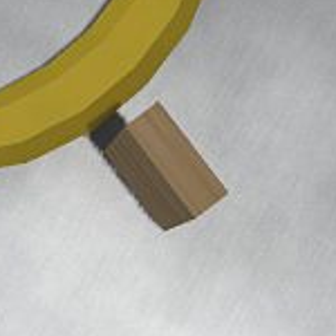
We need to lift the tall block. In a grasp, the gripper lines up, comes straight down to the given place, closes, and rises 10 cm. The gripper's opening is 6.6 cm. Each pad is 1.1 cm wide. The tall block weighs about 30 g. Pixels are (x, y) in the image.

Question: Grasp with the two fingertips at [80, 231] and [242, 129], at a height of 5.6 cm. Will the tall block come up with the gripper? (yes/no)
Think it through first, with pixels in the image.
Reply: Way in: clear.
The fingers overlap it by 4.2 cm from their tips.
Width at the pads: 1.4 cm
Once gripped, the pads press on it head-on.
Weight: about 30 g
Center of mass: [161, 170], 0.3 cm horizontally from the middle of where it's gripped
The pads can hold that.
Answer: yes
